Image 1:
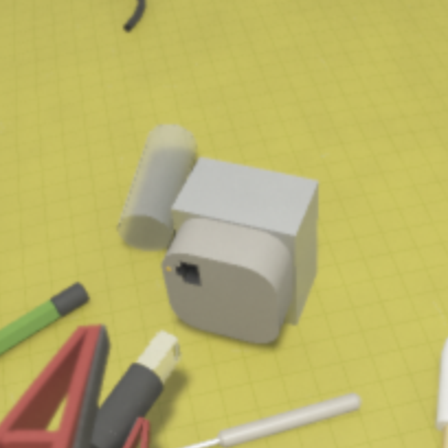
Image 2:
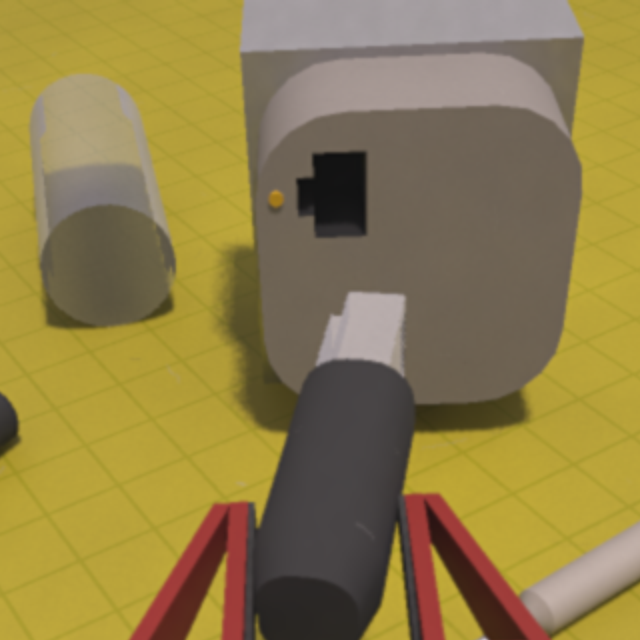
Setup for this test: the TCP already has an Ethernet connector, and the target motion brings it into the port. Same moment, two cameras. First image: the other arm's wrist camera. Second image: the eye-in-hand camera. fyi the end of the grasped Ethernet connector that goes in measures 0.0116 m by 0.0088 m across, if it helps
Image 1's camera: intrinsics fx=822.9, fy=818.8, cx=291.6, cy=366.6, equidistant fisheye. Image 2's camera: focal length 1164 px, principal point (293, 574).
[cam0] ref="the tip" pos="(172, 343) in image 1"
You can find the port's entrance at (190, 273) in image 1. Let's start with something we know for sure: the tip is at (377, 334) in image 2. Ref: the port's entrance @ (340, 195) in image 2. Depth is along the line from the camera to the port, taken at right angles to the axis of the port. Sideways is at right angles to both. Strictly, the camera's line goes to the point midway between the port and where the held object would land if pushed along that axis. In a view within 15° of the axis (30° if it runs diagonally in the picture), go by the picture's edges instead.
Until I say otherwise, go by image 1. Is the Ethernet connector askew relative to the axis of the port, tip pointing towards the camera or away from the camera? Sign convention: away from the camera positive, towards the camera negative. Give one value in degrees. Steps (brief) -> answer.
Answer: Tip at (172, 343)
30 mm back along its center line: (123, 410)
If it were straight, that would be at (138, 416)
The difference has a component of 2.8 px away from the camera
At about 1.19 px/mm, that's 2.8 / 1.19 = 2.4 mm
Its tail end leans asin(2.4 / 30) = 5° that way, so its tip points towards the camera
Answer: -5

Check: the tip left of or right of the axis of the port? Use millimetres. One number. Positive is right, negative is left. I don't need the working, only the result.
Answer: 4.8

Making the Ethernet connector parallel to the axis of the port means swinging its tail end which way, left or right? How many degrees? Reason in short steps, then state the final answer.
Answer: Tip at (172, 343)
30 mm back along its center line: (123, 410)
If it were straight, that would be at (138, 416)
The difference has a component of 16.0 px left
At about 3.04 px/mm, that's 16.0 / 3.04 = 5.3 mm
Its tail end leans asin(5.3 / 30) = 10° that way, so its tip points right
Answer: right, 10°

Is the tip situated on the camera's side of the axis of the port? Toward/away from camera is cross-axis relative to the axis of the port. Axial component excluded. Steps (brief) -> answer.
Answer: Image 1: tip at (172, 343), port at (190, 273)
Image 2: tip at (377, 334), port at (340, 195)
Let g be the gap along the axis, d the offset away from image 1's camera, and s the offset to the right in image 1
s ≈ 4.8 mm
In image 1 it looks 24.2 mm out along the axis: 0.83 g + 0.55 d - 0.01 s = 24.2
In image 2 it looks 16.1 mm out along the axis: 0.45 g + 0.81 d + 0.37 s = 16.1
Solving: g = 27.7 mm, d = 2.3 mm
Answer: no
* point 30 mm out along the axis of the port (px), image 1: (158, 340)
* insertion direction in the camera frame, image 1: [0.30, -0.81, 0.51]
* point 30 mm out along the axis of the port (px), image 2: (348, 318)
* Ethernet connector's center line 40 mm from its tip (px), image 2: (320, 568)
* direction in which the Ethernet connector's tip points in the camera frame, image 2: [0.19, -0.70, 0.69]
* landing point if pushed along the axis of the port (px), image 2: (366, 222)
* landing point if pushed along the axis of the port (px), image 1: (200, 283)
